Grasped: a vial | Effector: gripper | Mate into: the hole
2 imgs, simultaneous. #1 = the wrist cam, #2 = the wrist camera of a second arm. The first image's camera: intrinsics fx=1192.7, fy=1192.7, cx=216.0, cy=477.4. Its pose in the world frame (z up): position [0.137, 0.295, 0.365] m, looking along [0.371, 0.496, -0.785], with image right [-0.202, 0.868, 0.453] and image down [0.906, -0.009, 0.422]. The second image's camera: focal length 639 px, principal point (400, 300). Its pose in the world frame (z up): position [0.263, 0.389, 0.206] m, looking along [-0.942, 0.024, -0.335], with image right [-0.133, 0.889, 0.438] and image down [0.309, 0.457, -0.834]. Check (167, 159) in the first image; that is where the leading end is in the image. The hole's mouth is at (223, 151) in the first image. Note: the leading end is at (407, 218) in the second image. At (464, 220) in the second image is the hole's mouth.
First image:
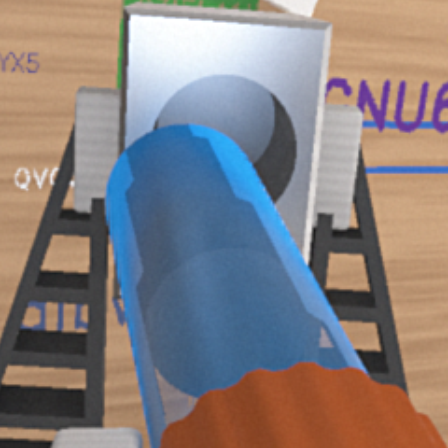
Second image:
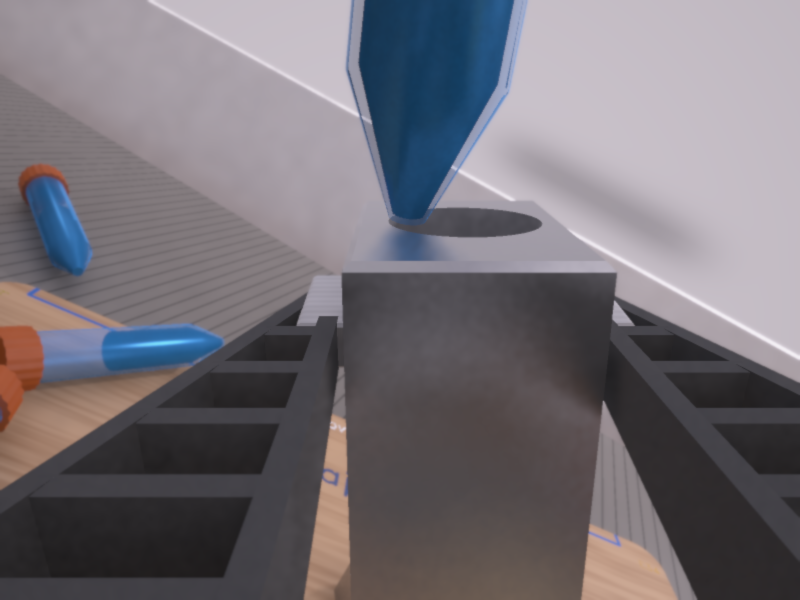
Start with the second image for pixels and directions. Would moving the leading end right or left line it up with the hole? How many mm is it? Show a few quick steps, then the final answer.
Leading end at (407, 218), hole at (464, 220)
Gap along the axis ≈ 0.7 mm
Pushed straight in, it lands at (407, 223)
Its miss has a component of 57.3 px left
Scale that way ≈ 6.29 px/mm
Offset = 57.3 / 6.29 = 9.1 mm
Final answer: 9.1 mm right
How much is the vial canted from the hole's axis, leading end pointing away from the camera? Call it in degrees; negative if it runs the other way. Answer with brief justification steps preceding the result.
If it were straight, the vial would be seen about 79° from end-on
It's seen about 71° from end-on
Its rear end leans 79 - 71 = 8° closer to the camera, so its leading end points farther from the camera
Final answer: 8
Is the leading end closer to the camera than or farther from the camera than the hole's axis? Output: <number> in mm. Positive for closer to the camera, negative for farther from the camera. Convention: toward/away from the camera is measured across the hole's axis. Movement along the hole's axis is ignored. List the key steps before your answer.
Leading end at (407, 218), hole at (464, 220)
Gap along the axis ≈ 0.7 mm
Pushed straight in, it lands at (407, 223)
Its miss has a component of 2.9 px closer to the camera
Scale that way ≈ 1.22 px/mm
Offset = 2.9 / 1.22 = 2.4 mm
Final answer: 2.4
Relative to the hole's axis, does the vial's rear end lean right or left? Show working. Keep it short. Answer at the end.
Leading end at (407, 218)
30 mm back along its center line: (437, 11)
If it were straight, that would be at (407, 10)
The difference has a component of 30.1 px right
At about 7.16 px/mm, that's 30.1 / 7.16 = 4.2 mm
Its rear end leans asin(4.2 / 30) = 8° that way, so its leading end points left
Final answer: right
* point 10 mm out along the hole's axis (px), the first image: (225, 159)
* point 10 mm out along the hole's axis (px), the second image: (466, 157)
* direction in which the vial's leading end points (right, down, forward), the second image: [-0.13, 0.88, 0.45]
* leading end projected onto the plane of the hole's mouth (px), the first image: (167, 159)
